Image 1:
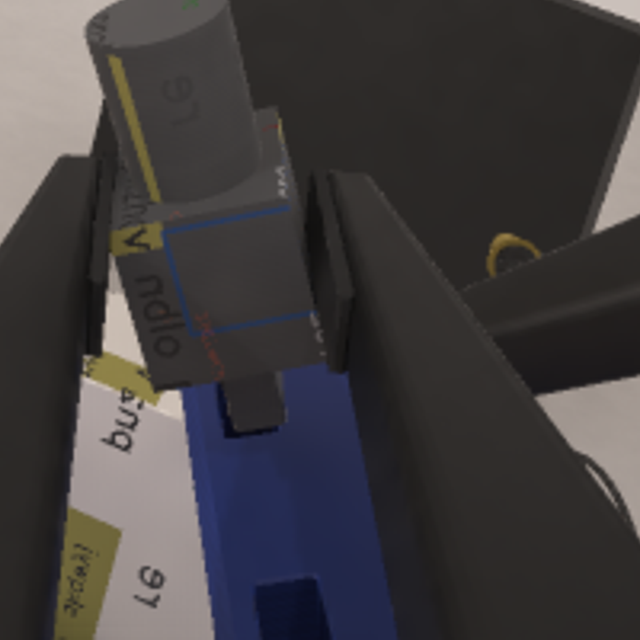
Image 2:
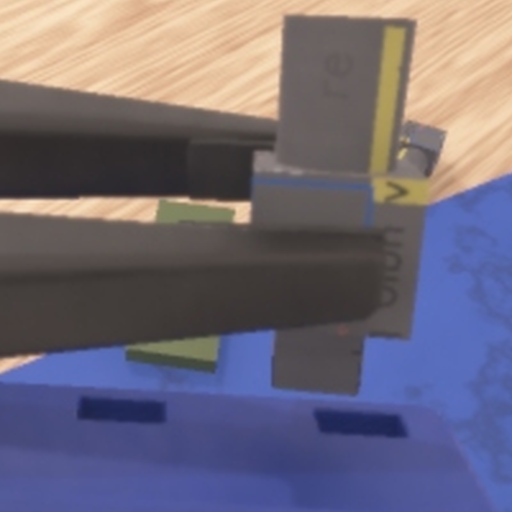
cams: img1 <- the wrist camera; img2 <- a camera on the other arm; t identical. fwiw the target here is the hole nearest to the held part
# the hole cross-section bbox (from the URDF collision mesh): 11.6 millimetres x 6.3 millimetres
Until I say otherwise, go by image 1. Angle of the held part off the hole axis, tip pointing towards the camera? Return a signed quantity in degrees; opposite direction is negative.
-1
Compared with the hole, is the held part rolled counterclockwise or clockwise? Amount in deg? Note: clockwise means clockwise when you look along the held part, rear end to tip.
clockwise, 7 deg
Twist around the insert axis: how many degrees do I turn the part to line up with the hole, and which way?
7°, counterclockwise
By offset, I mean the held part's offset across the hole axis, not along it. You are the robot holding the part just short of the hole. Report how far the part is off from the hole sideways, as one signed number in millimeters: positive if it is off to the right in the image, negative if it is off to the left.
+1.7 mm
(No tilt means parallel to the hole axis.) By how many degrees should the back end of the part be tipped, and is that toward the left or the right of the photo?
7°, toward the right.
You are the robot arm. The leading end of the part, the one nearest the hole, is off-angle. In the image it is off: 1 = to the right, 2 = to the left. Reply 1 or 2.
1
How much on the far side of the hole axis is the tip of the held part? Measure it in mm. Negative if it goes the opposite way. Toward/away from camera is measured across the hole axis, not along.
-6.9
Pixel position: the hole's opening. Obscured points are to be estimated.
(245,400)
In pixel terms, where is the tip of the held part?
(259,394)
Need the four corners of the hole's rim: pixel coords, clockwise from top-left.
(213,372), (263,365), (279,429), (225,437)
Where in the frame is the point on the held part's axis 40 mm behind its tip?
(170,69)
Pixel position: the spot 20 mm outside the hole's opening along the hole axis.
(225,248)
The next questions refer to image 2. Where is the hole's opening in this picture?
(360,422)
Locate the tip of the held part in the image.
(313,385)
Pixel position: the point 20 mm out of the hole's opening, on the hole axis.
(380,282)
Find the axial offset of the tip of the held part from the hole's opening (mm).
5.8 mm
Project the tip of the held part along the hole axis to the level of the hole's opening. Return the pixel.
(308,423)
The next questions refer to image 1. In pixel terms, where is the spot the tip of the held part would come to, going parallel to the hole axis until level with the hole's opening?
(264,439)
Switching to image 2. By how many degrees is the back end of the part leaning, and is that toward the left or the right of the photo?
2°, toward the left.
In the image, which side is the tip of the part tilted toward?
Right
